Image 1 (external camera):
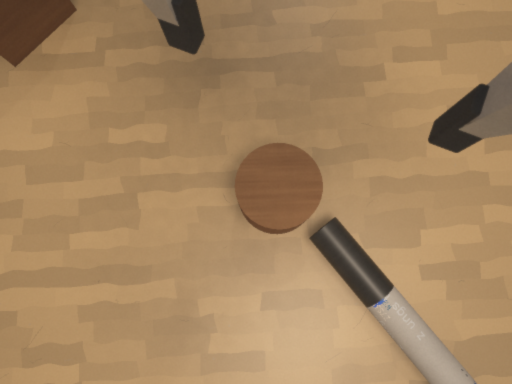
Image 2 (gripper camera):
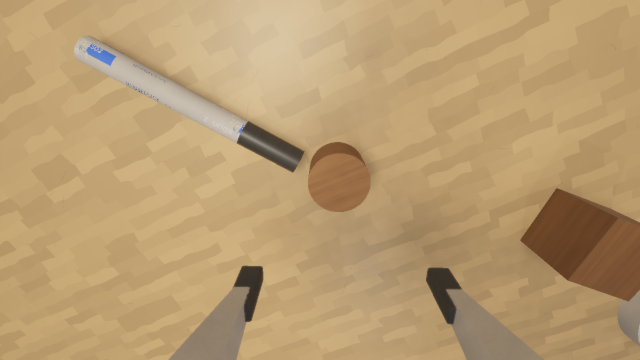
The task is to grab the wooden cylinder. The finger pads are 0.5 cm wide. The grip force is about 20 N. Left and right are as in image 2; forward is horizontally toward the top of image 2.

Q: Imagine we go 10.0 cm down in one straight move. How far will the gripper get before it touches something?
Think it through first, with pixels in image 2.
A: Path of the gripper's tip: (344, 273) to (335, 187)
Height above the table: 8.9 cm to -1.1 cm
After 9.0 cm, a finger hits the table at (286, 188).
Answer: About 9.0 cm
